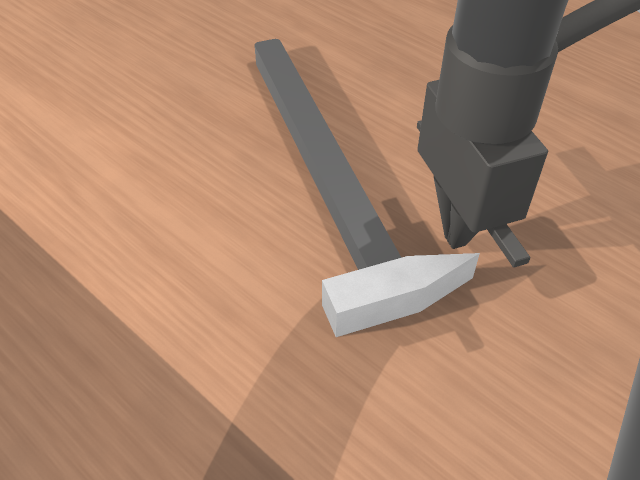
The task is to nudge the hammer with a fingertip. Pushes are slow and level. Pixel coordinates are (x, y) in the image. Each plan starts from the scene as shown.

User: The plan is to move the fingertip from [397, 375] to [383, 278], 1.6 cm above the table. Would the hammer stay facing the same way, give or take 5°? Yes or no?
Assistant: Yes

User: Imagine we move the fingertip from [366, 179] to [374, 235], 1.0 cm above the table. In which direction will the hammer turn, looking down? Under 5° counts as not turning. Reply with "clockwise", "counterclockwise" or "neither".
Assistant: counterclockwise

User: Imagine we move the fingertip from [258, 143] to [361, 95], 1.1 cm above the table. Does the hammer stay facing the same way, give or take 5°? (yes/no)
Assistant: no

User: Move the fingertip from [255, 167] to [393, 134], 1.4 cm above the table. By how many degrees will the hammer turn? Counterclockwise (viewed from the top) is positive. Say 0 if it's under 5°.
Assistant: -31

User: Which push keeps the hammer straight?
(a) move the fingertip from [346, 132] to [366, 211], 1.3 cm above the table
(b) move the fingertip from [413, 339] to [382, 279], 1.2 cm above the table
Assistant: (b)

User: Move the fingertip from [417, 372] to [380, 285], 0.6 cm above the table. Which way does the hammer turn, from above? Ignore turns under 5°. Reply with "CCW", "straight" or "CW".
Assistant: straight

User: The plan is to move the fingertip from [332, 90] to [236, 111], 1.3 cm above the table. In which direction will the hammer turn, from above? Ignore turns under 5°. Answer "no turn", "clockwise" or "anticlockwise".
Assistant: anticlockwise

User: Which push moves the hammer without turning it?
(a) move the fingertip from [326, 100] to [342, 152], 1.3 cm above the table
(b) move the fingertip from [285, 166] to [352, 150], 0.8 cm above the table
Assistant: (a)
